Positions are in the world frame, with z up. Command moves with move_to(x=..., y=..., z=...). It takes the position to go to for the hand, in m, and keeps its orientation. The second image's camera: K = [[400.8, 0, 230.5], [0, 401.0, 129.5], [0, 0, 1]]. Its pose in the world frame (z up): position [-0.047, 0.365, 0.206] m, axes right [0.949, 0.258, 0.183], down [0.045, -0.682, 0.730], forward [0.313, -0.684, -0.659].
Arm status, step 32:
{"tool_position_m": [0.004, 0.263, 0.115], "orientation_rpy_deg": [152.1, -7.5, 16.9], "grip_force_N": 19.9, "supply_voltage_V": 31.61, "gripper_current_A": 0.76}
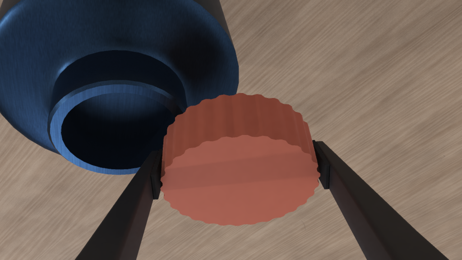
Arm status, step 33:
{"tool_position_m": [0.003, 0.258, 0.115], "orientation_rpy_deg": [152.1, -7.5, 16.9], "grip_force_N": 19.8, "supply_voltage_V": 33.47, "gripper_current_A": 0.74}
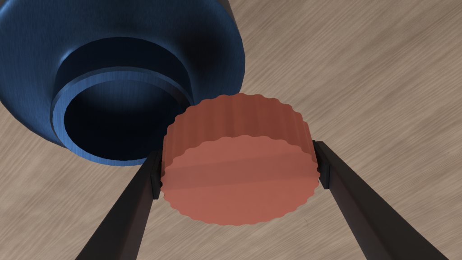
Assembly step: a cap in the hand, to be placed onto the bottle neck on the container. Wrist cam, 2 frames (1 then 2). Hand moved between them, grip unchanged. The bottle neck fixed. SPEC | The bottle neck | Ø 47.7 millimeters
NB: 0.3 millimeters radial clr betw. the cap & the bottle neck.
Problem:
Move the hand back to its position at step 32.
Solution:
move_to(x=0.004, y=0.263, z=0.115)
